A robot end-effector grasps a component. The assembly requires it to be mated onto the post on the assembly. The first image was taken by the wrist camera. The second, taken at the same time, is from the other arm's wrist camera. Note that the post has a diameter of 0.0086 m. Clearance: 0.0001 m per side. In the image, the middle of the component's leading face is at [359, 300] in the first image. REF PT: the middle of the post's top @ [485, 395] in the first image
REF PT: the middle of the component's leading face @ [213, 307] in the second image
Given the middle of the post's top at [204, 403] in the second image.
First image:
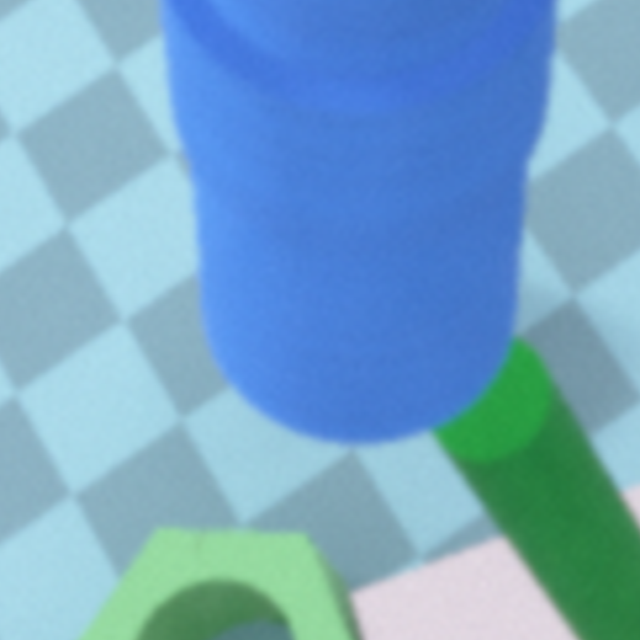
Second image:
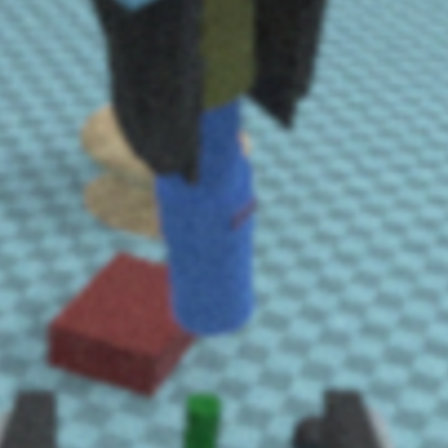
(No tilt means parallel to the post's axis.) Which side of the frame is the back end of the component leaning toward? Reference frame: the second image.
Left

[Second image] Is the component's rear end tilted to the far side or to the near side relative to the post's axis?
Near side

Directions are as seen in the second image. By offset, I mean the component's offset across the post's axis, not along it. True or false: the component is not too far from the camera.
False

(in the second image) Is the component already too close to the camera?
No
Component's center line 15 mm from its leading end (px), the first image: [359, 170]
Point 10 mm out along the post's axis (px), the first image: [447, 337]
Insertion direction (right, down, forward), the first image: [0.26, 0.53, 0.81]
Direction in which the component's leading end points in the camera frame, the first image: [0.00, 0.61, 0.79]
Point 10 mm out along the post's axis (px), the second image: [209, 367]
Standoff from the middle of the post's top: 23.9 mm
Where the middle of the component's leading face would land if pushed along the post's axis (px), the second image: [202, 394]
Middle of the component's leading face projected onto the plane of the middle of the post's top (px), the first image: [458, 442]

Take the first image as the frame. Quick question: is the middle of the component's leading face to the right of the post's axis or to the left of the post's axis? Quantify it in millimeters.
1.8 mm left

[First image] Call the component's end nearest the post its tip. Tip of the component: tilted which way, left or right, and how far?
15° to the left

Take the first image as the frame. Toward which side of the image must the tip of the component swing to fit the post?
Right
